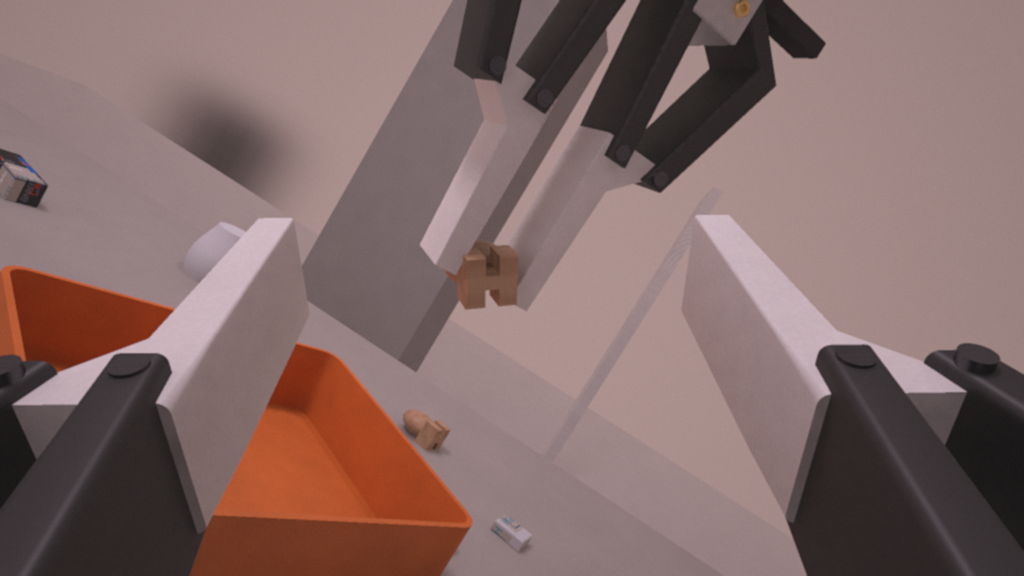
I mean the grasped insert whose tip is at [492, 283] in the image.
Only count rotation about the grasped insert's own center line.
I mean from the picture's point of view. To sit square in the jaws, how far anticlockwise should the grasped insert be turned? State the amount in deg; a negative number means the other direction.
-32
